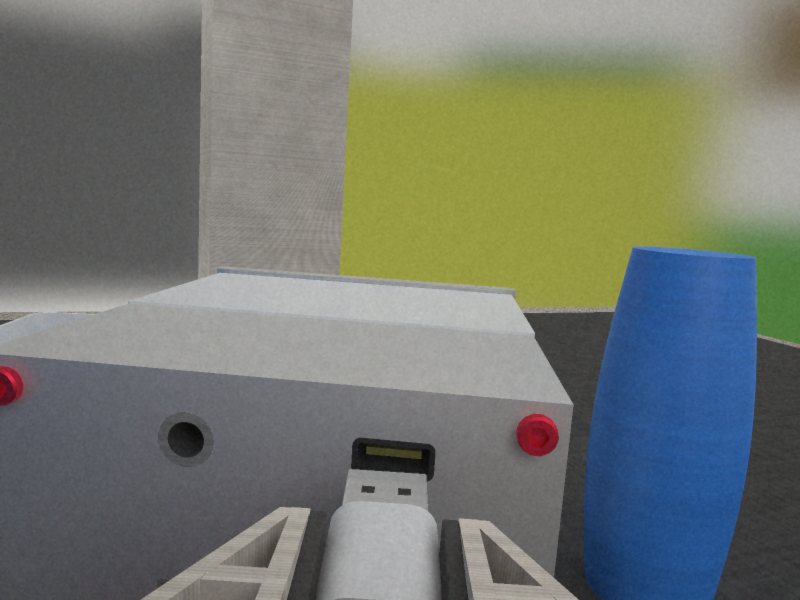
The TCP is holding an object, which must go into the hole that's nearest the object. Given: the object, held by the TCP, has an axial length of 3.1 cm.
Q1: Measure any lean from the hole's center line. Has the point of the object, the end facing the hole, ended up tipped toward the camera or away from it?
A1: Toward the camera

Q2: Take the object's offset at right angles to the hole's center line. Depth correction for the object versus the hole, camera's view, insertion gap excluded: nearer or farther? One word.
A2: farther

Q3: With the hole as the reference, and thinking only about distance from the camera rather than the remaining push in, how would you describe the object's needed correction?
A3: Further from the camera

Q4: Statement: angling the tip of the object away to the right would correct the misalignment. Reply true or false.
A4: true

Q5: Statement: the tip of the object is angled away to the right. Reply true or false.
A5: false

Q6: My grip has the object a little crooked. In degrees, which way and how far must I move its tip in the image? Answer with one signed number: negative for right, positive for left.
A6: -5.0°
